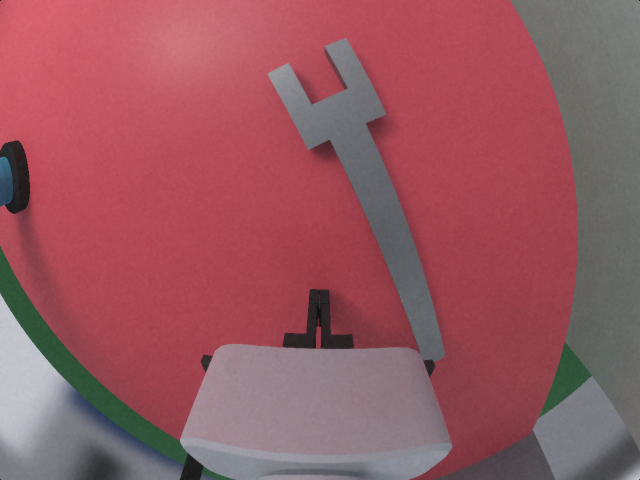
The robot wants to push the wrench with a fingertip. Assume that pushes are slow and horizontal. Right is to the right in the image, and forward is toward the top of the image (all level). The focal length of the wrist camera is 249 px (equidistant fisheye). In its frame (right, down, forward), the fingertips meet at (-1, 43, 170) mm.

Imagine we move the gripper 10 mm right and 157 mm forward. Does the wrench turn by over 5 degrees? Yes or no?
Yes

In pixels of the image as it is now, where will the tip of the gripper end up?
(337, 52)

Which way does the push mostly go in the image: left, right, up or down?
up

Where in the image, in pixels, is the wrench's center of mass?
(391, 232)
